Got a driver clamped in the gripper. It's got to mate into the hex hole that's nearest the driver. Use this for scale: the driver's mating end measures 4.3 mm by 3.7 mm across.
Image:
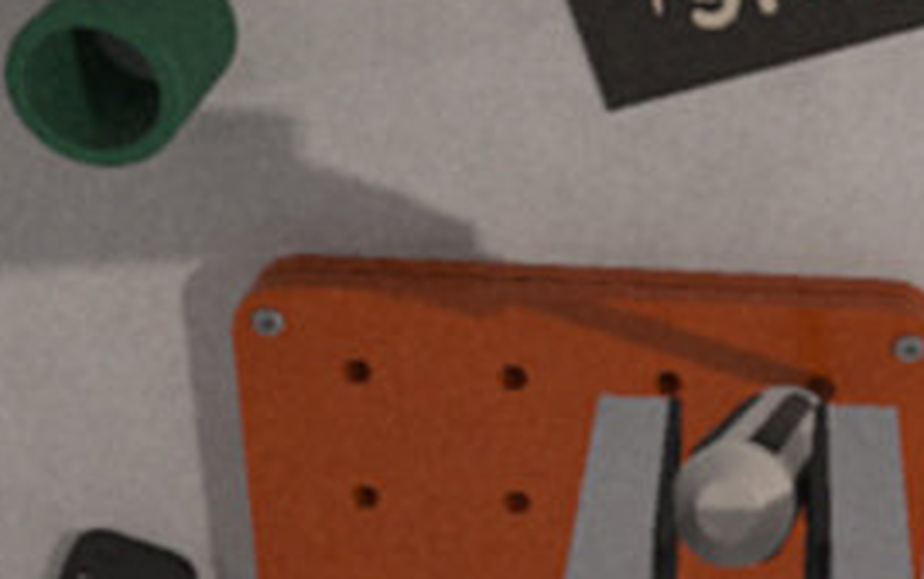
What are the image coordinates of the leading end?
(819, 390)
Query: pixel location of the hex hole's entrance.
(821, 390)
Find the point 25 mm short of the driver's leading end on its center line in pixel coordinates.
(802, 412)
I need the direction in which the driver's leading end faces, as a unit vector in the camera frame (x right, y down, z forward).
[0.08, 0.00, 1.00]
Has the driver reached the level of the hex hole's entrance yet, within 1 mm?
yes
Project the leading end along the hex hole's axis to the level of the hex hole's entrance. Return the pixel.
(819, 386)
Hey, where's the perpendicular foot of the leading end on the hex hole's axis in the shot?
(821, 393)
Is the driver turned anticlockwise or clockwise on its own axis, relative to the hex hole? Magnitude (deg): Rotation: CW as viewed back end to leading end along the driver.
Unclear from this view: probably between 6 deg clockwise and 26 deg anticlockwise. A closer look or another angle would help.
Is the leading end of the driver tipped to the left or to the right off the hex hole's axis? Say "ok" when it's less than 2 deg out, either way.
right
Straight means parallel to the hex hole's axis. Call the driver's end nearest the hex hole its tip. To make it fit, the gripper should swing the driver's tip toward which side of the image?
Left
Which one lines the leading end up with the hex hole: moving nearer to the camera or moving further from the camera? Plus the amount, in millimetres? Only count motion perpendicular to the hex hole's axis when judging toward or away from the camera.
further, 0.6 mm
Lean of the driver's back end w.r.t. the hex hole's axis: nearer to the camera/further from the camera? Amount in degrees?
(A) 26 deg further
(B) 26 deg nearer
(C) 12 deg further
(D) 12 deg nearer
B
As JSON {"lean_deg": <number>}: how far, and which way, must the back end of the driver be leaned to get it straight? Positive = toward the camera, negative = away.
{"lean_deg": -26}
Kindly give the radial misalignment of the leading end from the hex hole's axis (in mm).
0.7 mm
